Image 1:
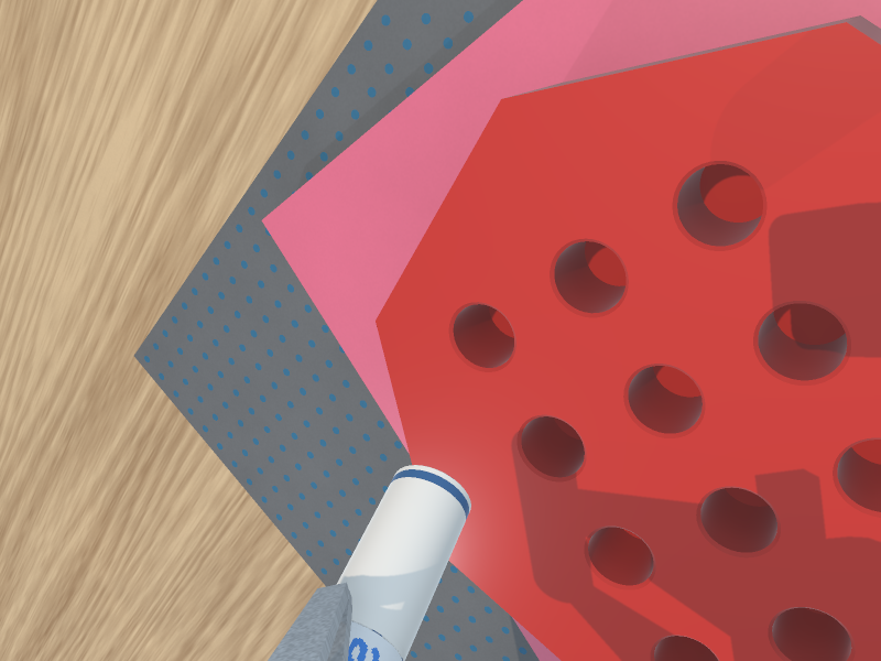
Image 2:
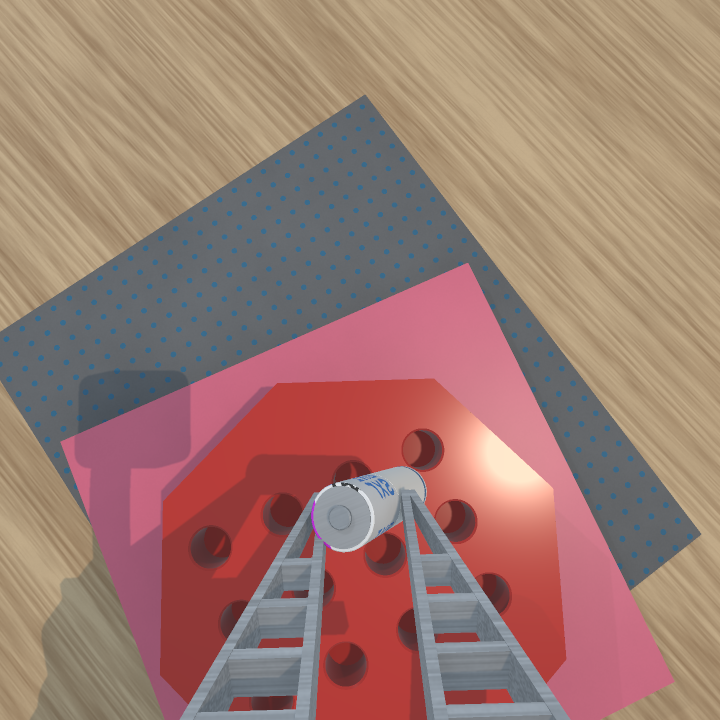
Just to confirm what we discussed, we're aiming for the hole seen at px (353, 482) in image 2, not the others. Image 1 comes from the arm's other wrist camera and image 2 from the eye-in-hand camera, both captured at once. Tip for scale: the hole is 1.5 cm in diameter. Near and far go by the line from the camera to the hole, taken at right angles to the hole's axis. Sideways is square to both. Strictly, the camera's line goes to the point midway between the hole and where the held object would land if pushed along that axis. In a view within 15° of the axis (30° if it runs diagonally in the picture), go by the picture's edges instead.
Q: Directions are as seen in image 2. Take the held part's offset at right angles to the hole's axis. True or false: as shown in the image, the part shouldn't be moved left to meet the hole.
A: False

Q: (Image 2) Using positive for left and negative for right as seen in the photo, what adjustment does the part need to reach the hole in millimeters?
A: +15 mm

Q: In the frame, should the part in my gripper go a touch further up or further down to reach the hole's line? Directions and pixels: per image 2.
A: down

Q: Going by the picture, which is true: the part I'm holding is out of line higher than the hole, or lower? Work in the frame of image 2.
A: higher

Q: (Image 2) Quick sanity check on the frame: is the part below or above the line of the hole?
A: Above

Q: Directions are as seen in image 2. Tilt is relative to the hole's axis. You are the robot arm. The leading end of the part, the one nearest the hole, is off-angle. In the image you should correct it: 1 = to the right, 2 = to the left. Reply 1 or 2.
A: 2

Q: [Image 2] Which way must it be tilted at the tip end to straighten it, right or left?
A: left
